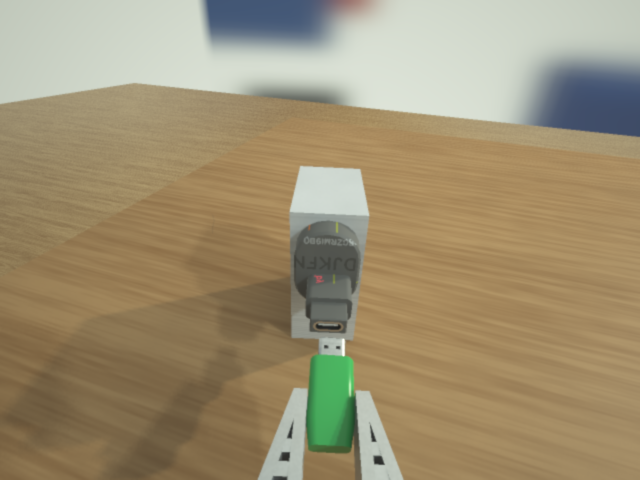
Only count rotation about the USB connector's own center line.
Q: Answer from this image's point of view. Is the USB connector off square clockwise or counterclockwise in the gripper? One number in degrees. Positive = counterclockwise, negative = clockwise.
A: -2
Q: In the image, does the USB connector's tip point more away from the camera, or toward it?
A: Away
